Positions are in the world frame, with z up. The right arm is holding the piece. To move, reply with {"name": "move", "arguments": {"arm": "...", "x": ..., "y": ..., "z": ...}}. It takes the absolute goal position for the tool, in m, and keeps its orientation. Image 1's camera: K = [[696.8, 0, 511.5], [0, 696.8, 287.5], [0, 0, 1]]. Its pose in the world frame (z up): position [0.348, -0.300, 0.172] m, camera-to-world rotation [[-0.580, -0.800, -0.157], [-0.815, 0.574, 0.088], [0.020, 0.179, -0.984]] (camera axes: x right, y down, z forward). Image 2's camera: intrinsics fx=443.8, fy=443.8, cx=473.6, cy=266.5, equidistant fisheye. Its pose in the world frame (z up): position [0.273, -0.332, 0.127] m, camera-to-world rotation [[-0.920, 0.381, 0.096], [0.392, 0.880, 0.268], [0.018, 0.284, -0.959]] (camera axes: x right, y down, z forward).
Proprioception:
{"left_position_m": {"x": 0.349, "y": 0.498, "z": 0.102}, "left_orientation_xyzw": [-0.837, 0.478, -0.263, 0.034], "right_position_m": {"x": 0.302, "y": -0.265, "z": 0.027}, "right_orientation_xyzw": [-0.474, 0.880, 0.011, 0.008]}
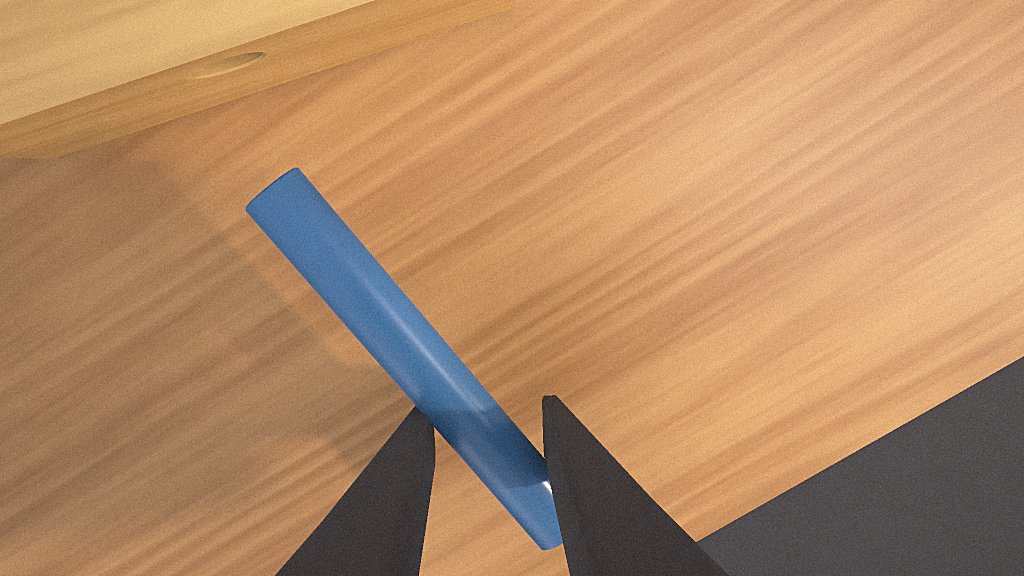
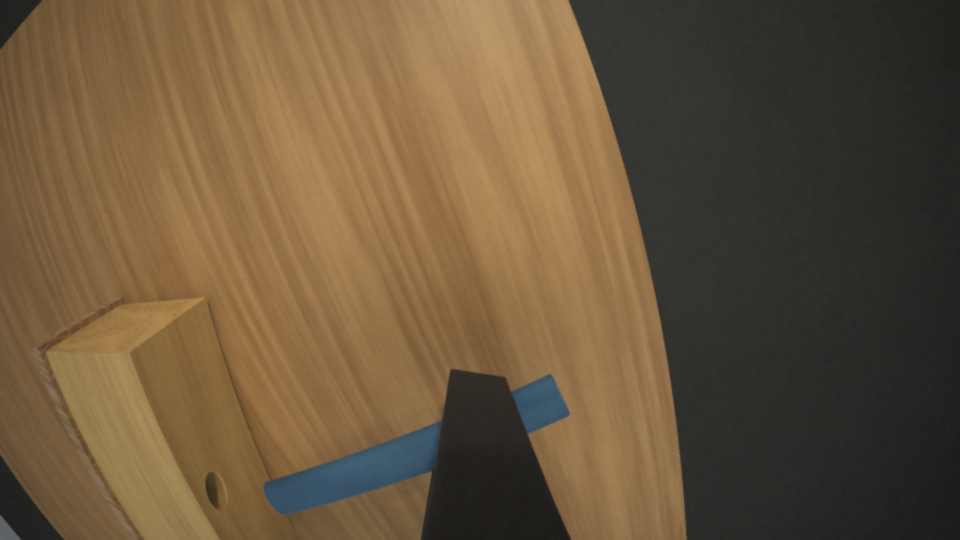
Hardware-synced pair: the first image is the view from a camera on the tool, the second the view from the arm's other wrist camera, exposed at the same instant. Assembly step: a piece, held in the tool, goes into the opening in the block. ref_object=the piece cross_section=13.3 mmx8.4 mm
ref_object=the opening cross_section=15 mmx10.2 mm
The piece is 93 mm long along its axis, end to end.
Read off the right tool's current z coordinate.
0.027 m
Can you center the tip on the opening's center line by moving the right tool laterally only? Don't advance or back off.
{"name": "move", "arguments": {"arm": "right", "x": 0.302, "y": -0.265, "z": 0.026}}
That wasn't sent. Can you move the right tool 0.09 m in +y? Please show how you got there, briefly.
Now at {"x": 0.302, "y": -0.265, "z": 0.027}
Move by {"x": 0.000, "y": 0.090, "z": 0.000}
x: 0.302 + 0.000 = 0.302
y: -0.265 + 0.090 = -0.175
z: 0.027 + 0.000 = 0.027
Answer: {"name": "move", "arguments": {"arm": "right", "x": 0.302, "y": -0.175, "z": 0.027}}
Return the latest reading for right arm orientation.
[-0.474, 0.880, 0.011, 0.008]
